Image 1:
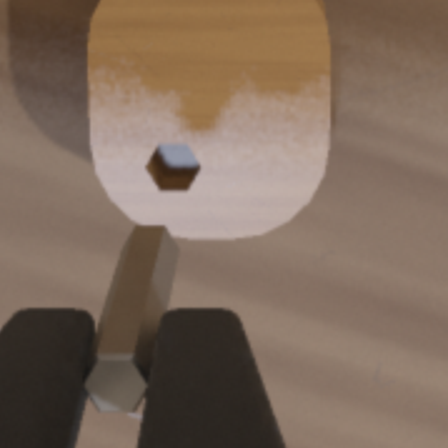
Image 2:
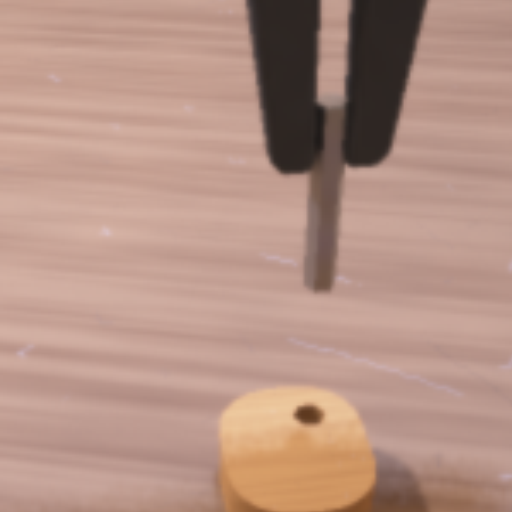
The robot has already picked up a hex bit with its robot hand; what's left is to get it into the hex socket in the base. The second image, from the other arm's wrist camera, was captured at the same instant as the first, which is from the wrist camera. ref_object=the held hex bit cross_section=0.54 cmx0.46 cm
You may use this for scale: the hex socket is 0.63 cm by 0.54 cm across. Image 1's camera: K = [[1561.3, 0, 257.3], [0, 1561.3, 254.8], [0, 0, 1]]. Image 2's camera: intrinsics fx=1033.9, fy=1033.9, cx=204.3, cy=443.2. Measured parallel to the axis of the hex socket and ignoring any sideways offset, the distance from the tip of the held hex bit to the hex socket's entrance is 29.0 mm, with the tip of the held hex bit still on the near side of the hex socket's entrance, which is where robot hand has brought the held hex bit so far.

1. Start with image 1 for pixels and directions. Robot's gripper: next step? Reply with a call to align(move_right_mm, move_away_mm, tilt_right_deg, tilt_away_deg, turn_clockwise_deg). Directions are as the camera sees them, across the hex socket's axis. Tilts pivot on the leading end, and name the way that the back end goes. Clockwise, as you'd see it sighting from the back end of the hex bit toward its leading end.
align(0.0, 0.0, 0, 0, 0)
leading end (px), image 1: (151, 247)
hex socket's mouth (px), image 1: (173, 167)
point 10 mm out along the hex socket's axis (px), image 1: (166, 192)
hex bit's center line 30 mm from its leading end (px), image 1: (118, 374)
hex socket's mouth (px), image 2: (309, 414)
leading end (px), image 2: (318, 285)
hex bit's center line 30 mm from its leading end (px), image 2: (330, 113)
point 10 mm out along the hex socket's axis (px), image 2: (312, 373)
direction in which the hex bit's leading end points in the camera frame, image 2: [0.02, 0.72, 0.69]
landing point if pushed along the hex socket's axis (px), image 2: (309, 414)
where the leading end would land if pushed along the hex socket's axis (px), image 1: (173, 167)
